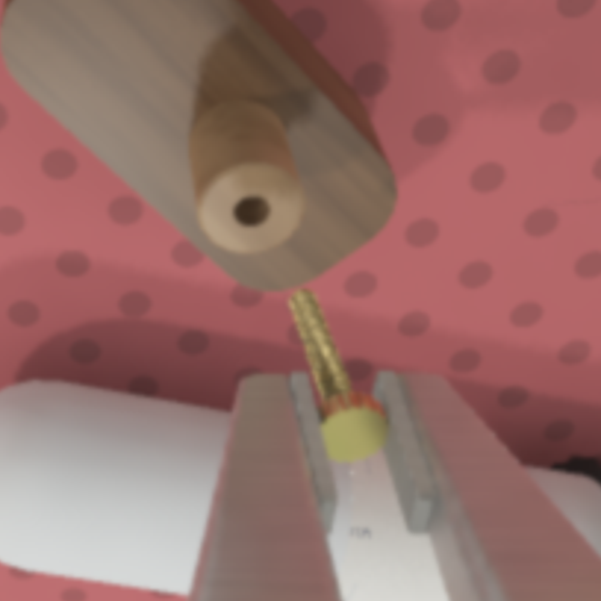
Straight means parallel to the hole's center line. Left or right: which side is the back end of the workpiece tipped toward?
Right
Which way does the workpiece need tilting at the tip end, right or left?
Right
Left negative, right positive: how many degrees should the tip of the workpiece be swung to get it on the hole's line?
4°
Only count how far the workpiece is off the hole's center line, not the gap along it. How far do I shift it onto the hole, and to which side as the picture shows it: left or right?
3.1 mm to the left
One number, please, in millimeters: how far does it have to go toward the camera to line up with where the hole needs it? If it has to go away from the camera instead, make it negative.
+9.8 mm
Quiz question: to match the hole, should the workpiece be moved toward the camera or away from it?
Toward it
